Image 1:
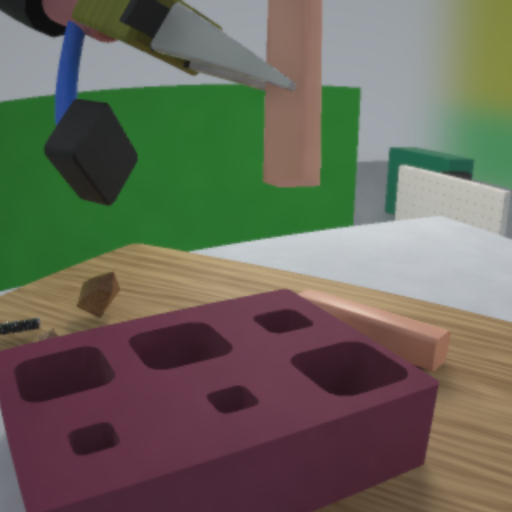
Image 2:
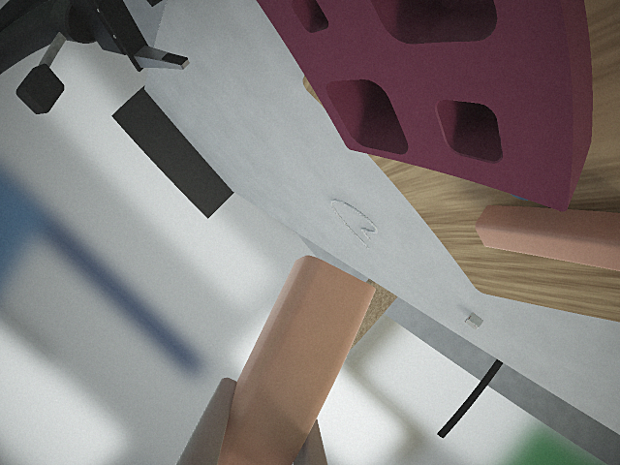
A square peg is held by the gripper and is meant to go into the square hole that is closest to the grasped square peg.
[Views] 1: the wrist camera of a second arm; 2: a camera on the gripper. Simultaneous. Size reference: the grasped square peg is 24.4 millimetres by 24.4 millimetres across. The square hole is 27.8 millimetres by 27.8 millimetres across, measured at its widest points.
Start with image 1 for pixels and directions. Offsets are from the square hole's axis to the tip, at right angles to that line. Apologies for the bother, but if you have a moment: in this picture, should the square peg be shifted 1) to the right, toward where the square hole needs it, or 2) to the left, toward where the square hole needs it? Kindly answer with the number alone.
2
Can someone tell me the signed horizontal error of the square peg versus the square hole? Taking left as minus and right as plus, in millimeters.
+3.0 mm
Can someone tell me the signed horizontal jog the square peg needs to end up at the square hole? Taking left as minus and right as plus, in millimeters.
-3.0 mm
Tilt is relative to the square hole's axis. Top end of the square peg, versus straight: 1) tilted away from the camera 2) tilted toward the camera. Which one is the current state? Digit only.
1
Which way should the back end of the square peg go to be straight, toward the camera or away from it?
Toward the camera, by 19°.
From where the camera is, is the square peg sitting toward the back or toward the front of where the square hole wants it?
front
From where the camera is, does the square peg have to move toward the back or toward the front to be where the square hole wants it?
back
